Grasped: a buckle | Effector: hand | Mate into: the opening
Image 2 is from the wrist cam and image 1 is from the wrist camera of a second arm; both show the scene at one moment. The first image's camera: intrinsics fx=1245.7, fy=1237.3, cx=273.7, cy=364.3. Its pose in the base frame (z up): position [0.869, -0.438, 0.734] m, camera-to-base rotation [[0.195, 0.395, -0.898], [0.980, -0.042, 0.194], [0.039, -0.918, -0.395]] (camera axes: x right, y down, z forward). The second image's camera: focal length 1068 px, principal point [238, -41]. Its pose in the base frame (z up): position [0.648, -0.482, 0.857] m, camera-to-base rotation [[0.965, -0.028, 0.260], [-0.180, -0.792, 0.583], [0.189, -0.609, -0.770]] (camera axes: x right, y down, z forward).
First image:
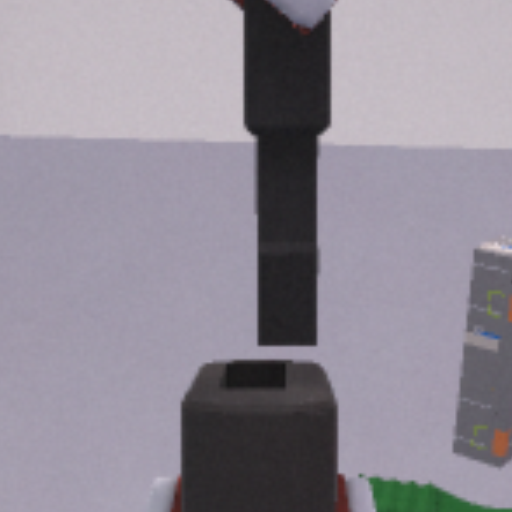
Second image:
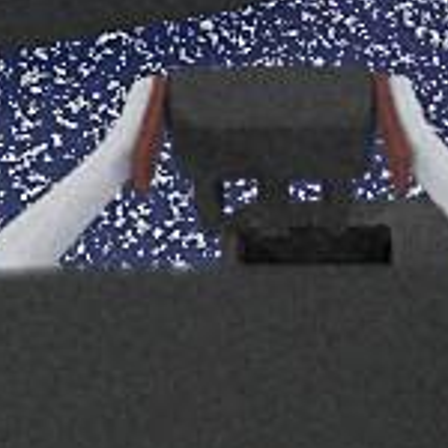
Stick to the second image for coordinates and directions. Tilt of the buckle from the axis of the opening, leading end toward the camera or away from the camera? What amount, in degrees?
away, 1 deg
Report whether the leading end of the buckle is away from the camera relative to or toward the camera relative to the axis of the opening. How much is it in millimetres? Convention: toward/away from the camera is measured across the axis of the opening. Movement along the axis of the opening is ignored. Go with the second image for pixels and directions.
away, 5.3 mm
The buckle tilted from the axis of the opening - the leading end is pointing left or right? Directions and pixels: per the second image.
left
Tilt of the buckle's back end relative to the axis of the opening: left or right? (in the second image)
right
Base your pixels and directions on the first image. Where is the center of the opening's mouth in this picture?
[254, 374]
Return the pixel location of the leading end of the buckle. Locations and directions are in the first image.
[285, 331]
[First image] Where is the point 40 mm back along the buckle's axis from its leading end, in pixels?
[284, 45]
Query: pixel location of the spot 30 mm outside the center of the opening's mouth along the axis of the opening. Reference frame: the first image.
[254, 155]
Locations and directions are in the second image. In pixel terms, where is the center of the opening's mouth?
[313, 247]
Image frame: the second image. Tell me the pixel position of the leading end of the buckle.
[274, 216]
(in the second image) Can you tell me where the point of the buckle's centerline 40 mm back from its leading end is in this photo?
[271, 120]
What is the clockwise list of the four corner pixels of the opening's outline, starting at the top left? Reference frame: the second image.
[237, 227], [390, 224], [393, 268], [236, 271]
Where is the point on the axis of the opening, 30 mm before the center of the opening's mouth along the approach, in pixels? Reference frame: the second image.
[305, 182]
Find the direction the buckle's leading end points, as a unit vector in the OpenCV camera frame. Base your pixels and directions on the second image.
[0.04, 0.59, 0.81]
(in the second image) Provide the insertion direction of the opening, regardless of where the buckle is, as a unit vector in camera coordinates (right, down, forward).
[0.10, 0.59, 0.80]
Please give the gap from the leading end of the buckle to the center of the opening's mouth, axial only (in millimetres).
5.4 mm
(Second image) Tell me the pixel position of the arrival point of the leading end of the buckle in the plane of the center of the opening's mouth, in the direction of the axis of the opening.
[276, 227]
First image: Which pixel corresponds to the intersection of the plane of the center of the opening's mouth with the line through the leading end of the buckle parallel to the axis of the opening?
[285, 368]
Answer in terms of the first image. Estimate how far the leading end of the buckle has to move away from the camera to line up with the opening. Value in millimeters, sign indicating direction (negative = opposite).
-7.2
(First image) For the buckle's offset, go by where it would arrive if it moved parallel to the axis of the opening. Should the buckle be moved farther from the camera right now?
No
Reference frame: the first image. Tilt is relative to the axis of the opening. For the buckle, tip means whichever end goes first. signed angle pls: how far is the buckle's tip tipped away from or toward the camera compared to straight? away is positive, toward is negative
+4°
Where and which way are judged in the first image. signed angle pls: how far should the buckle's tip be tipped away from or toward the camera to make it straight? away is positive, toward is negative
-4°
